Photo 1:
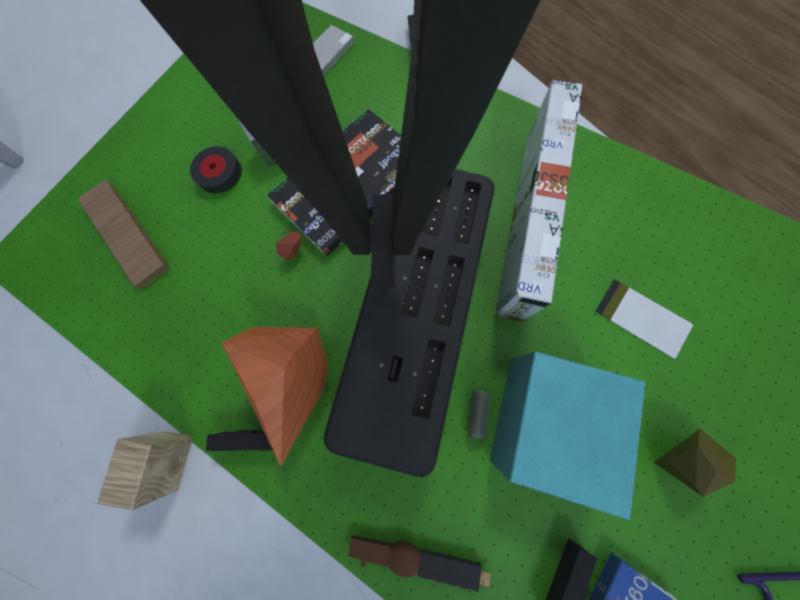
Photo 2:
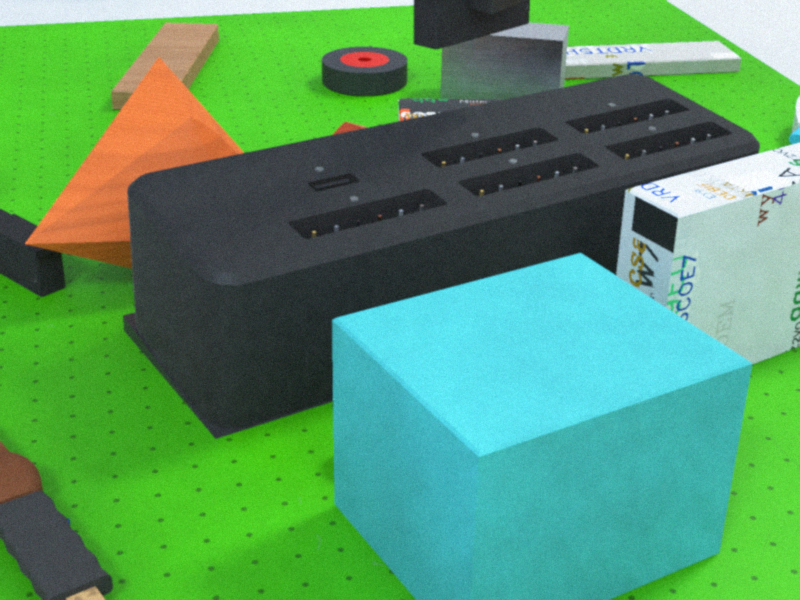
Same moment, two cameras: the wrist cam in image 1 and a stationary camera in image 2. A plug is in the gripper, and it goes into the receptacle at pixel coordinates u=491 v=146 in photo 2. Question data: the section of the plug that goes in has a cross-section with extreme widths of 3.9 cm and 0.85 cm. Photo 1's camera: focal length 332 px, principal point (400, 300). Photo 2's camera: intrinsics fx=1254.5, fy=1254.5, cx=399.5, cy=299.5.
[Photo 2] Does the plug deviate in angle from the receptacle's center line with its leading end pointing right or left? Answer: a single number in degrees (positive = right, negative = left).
+3.8
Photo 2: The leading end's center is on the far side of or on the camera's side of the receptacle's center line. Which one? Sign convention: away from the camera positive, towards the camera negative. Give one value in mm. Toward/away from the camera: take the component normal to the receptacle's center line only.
+17
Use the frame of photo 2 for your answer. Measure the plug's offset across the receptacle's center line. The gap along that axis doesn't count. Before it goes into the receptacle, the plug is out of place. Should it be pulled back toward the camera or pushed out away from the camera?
Pulled back
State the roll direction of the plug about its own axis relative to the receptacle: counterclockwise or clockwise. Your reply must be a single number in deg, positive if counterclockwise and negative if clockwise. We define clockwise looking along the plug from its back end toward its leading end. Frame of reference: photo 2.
+14.8
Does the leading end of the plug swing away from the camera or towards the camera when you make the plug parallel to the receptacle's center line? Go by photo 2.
away
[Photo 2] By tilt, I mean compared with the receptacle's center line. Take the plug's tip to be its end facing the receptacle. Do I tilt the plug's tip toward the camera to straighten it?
No.
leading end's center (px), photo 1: (386, 249)
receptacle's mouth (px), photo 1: (418, 281)
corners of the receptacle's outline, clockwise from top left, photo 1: (418, 246), (434, 250), (417, 318), (400, 314)
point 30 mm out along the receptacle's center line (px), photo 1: (423, 262)
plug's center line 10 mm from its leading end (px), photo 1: (383, 239)
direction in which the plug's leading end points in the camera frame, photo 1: [0.10, 0.28, 0.96]
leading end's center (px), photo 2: (472, 33)
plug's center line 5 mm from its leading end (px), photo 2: (473, 15)
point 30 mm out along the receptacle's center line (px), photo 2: (502, 39)
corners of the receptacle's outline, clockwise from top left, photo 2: (419, 153), (539, 126), (560, 140), (438, 168)
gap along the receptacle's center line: 24 mm
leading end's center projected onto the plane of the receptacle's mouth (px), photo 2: (465, 117)
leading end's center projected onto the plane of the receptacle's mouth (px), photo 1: (387, 266)
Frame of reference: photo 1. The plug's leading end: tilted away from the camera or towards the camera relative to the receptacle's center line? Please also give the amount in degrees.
1.9° towards
